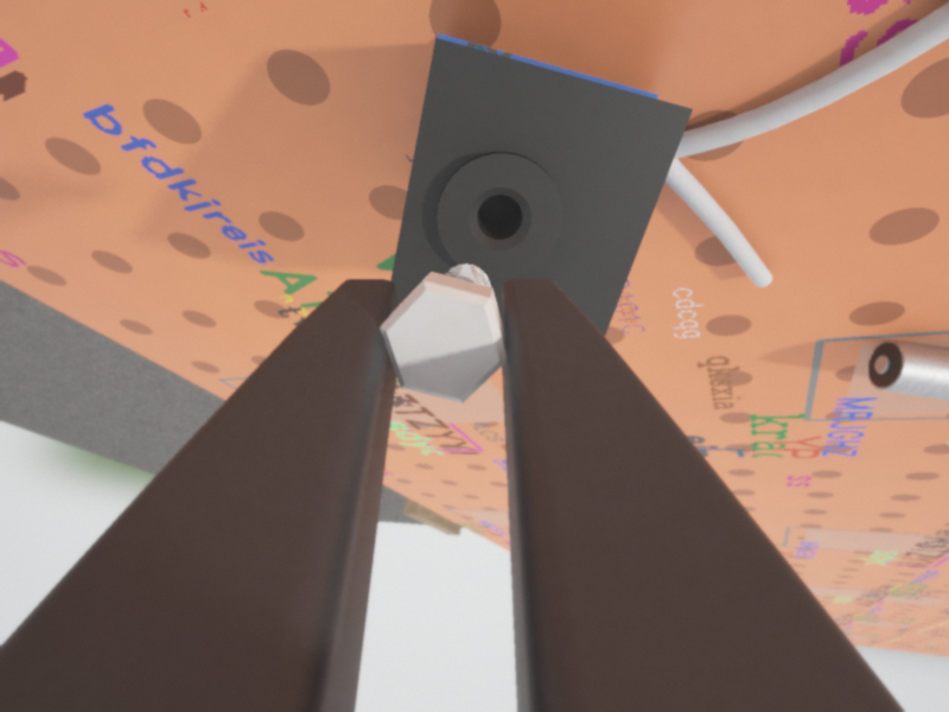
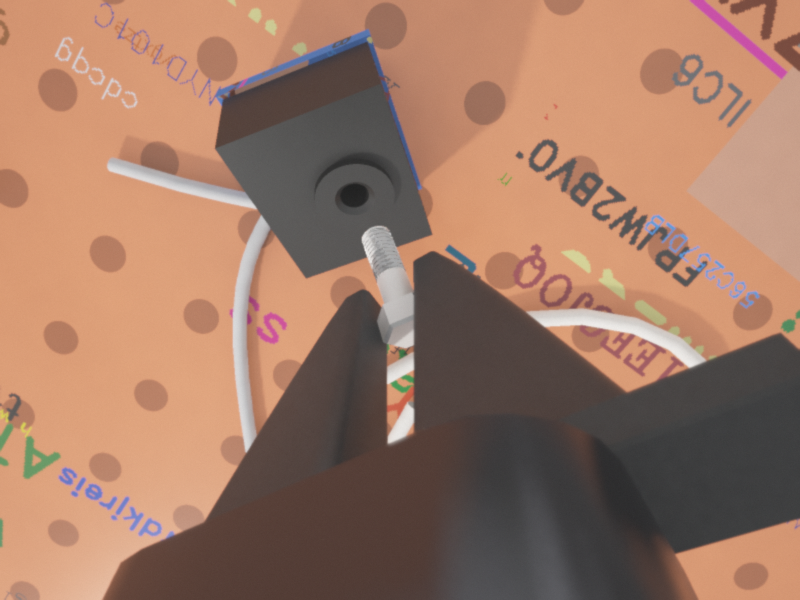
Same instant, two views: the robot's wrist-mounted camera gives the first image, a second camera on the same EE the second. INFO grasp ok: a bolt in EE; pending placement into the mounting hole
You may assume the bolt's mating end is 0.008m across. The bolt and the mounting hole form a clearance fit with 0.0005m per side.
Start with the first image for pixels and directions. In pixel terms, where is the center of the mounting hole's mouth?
(500, 219)

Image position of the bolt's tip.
(466, 287)

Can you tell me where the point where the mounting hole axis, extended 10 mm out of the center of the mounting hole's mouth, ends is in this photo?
(502, 233)

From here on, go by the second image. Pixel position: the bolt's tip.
(375, 236)

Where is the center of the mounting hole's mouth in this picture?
(355, 199)

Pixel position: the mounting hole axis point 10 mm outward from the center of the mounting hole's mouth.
(358, 219)

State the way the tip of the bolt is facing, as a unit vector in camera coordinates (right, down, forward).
[-0.30, -0.78, 0.55]

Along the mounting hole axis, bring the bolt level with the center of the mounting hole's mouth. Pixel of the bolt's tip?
(364, 178)

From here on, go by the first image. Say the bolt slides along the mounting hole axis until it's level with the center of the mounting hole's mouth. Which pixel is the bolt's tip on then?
(467, 241)

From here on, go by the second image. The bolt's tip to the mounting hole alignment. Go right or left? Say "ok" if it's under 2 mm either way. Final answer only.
left

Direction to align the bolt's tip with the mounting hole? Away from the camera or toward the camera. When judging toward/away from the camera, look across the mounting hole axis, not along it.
away

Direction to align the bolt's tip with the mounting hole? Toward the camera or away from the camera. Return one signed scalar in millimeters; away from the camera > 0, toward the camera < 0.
7

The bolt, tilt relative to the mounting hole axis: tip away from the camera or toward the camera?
toward

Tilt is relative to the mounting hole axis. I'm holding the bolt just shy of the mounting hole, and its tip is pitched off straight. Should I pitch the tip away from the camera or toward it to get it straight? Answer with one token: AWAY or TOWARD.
AWAY

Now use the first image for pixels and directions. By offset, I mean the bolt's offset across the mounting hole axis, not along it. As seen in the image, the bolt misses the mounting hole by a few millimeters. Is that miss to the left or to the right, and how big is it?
To the left, 6 mm
